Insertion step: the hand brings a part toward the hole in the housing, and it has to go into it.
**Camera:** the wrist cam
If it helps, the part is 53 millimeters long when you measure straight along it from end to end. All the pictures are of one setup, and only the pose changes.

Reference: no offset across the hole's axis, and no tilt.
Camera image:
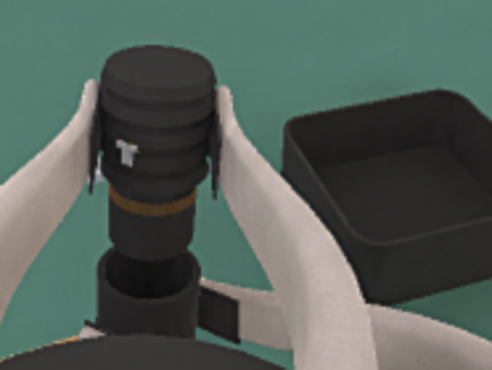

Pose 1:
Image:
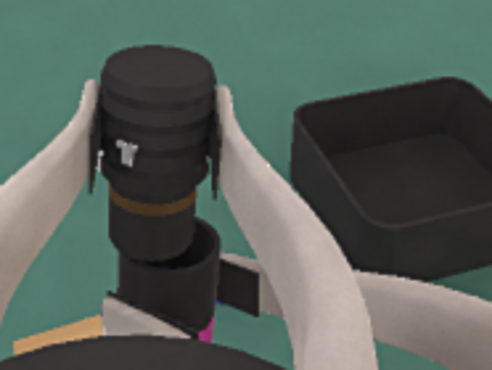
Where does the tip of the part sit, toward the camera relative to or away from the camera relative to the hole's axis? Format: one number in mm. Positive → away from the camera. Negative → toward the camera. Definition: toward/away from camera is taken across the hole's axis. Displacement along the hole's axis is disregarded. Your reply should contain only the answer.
-6

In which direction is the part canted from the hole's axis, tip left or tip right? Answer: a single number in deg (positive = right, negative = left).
0

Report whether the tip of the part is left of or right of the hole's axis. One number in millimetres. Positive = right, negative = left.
-6
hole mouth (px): (170, 240)

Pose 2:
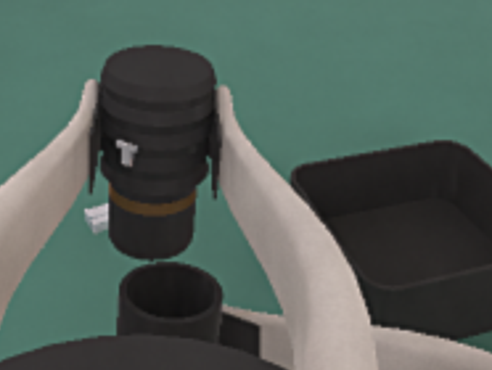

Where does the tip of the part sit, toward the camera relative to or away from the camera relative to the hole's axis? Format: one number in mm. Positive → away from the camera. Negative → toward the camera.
2

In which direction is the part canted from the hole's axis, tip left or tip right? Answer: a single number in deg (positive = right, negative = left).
1

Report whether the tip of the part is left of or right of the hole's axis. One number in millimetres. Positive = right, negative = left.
-7
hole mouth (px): (171, 290)

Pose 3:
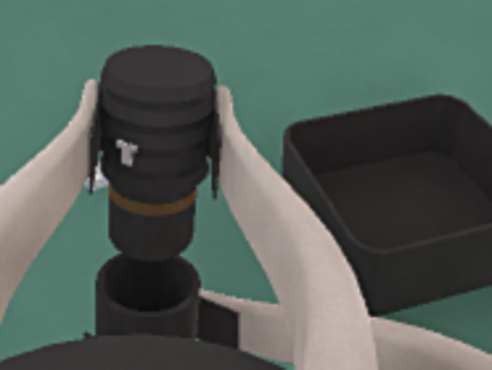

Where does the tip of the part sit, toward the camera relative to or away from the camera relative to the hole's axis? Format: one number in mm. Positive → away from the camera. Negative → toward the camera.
2

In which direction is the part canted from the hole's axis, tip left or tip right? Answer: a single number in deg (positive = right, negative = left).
0
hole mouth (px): (148, 280)

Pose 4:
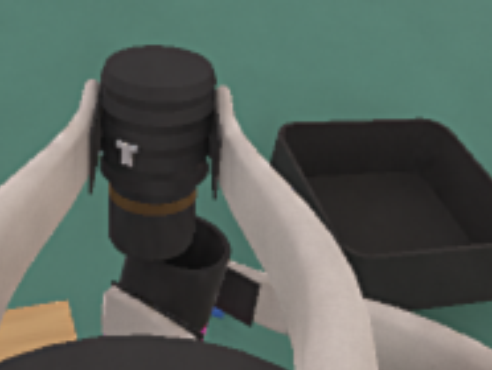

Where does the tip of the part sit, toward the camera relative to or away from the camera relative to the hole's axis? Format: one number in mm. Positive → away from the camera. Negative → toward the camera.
-9

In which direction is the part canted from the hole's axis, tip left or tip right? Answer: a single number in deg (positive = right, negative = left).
10

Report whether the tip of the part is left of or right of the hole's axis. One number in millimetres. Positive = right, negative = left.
-9
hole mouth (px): (182, 239)

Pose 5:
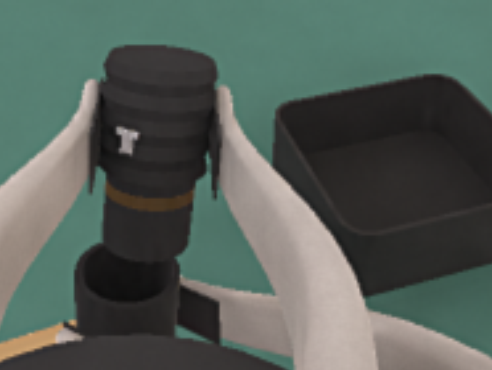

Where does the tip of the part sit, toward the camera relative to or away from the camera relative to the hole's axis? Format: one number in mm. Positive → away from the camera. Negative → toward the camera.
-3

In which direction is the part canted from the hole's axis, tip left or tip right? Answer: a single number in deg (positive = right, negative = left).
-3

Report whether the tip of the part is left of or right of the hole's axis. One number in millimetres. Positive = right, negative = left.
5
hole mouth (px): (127, 270)
